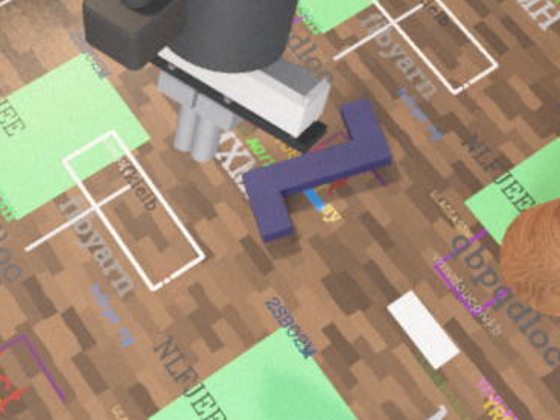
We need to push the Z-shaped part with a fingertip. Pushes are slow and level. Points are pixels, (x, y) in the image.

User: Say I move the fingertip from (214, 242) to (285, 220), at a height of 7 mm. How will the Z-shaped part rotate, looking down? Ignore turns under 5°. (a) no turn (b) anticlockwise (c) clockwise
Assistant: b

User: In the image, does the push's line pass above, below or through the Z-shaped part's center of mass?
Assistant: Below it

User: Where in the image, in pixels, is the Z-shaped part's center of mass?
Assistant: (316, 168)

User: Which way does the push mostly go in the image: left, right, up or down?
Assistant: right
